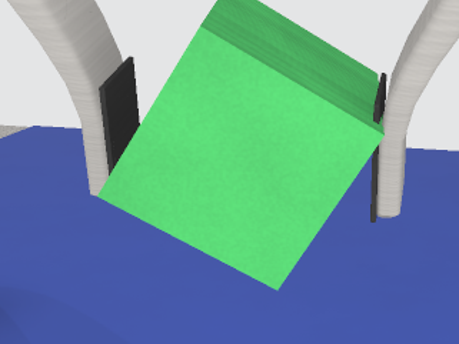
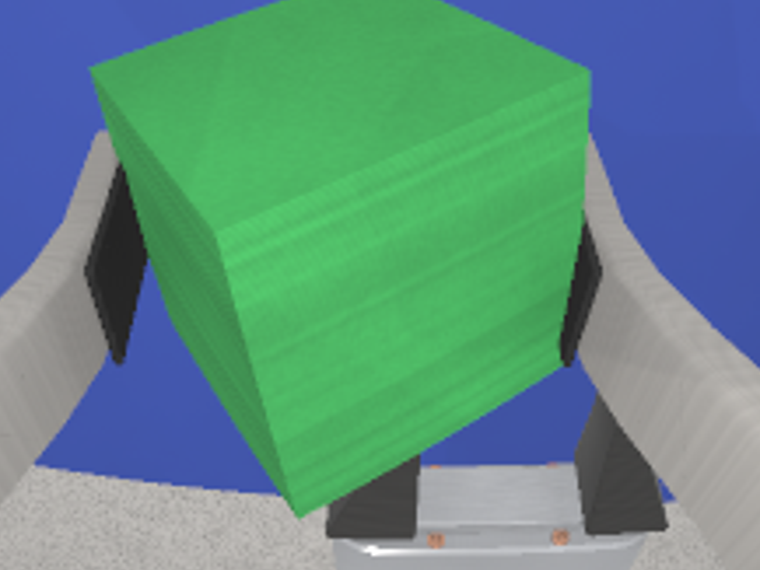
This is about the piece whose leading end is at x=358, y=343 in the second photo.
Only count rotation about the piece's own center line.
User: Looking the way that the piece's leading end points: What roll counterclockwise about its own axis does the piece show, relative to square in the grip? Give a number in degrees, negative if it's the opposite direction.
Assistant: +31
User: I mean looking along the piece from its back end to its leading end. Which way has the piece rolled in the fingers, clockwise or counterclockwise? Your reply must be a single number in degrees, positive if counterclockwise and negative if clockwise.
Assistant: +31
